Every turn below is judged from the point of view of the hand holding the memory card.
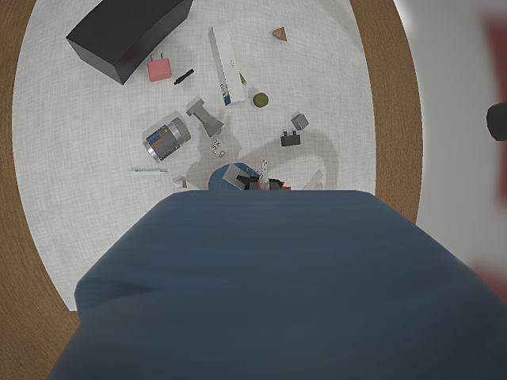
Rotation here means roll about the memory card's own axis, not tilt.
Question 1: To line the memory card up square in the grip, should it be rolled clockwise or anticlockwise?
anticlockwise
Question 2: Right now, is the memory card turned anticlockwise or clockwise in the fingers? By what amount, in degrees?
clockwise, 9 degrees
